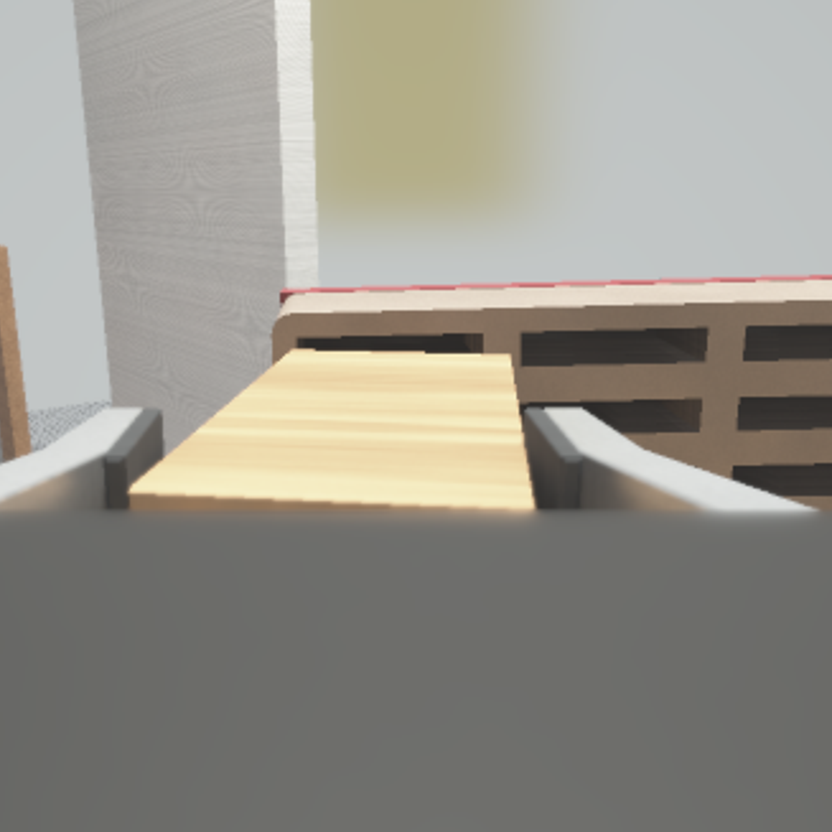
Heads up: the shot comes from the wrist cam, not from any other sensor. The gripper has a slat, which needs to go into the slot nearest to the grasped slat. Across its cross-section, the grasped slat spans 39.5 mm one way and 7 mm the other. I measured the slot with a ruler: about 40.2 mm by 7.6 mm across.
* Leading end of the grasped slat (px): (399, 371)
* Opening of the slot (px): (390, 352)
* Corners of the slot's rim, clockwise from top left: (296, 337), (483, 332), (483, 367), (298, 372)
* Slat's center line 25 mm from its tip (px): (386, 399)
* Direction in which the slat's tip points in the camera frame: [0.14, -0.28, 0.95]
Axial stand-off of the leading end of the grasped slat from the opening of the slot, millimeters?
Unclear when looking along the axis: roughly 15 to 37 mm. A look from the side would help.
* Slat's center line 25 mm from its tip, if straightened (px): (407, 401)
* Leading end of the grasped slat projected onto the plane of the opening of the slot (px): (390, 341)
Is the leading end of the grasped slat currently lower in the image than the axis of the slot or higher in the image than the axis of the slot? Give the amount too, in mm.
Higher, 2.5 mm
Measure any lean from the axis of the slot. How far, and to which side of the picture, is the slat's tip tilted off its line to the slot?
8° to the right
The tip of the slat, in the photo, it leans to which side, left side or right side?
right
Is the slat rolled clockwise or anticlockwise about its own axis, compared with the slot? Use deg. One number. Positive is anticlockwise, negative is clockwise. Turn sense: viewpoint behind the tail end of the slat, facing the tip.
-1
